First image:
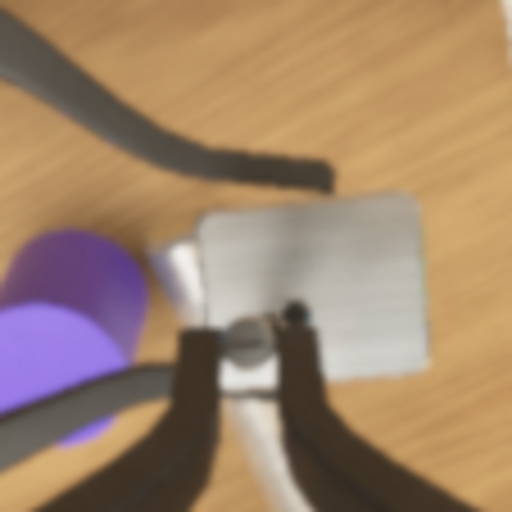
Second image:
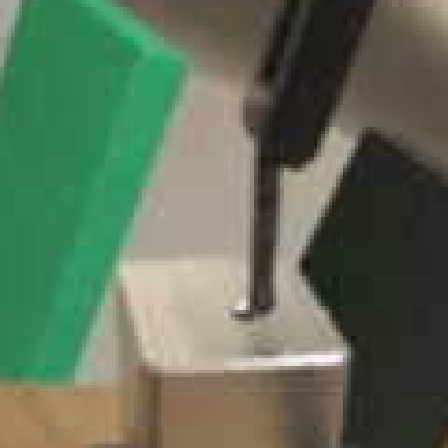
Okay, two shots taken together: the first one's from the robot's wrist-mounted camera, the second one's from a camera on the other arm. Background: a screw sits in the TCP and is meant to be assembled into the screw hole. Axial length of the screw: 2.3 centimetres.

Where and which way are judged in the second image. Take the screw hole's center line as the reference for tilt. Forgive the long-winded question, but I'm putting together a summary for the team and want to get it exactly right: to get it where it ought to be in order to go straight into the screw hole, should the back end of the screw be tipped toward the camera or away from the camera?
Away

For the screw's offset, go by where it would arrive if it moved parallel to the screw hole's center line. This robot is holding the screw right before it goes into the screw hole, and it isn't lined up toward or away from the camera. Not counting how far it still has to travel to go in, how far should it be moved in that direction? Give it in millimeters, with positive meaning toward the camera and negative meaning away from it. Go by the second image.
-3.0 mm

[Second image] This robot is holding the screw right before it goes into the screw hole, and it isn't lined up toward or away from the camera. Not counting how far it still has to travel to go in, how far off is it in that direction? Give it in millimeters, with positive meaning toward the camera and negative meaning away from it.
+3.0 mm

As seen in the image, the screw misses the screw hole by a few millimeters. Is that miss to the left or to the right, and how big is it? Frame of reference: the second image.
To the right, 1.3 mm

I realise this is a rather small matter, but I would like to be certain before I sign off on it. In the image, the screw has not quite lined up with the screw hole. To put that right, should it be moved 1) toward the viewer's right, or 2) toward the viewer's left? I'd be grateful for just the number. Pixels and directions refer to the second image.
2
